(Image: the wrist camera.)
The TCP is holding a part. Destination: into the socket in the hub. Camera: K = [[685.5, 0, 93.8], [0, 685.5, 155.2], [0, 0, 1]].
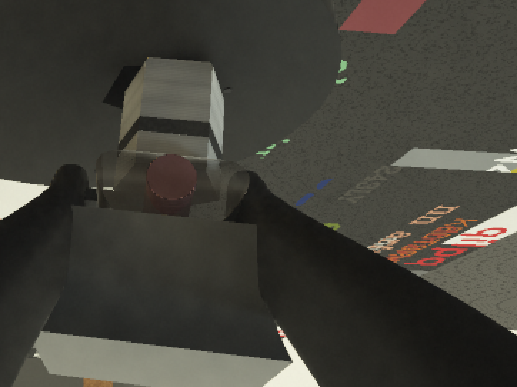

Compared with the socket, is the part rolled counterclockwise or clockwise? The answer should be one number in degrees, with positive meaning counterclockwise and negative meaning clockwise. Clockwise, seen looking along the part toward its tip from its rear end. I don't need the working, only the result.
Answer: 0
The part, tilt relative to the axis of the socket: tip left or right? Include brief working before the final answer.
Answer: Tip at (176, 83)
50 mm back along its center line: (157, 298)
If it were straight, that would be at (192, 302)
The difference has a component of 35.0 px left
At about 5.14 px/mm, that's 35.0 / 5.14 = 6.8 mm
Its rear end leans asin(6.8 / 50) = 8° that way, so its tip points right
Answer: Right
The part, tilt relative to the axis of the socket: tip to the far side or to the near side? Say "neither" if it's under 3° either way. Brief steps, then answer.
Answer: If it were straight, the part would be seen about 59° from end-on
It's seen about 57° from end-on
Its rear end leans 59 - 57 = 2° to the near side, so its tip points to the far side
Answer: neither
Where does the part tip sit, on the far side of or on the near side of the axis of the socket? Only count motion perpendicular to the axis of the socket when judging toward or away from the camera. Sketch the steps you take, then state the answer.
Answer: Tip at (176, 83), socket at (158, 91)
Gap along the axis ≈ 1.6 mm
Pushed straight in, it lands at (175, 77)
Its miss has a component of 12.6 px to the near side
Scale that way ≈ 2.22 px/mm
Offset = 12.6 / 2.22 = 5.7 mm
Answer: Near side
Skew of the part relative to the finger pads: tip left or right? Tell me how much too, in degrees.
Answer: 4° right
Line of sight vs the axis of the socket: 60°
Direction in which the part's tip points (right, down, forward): [0.13, -0.89, 0.44]
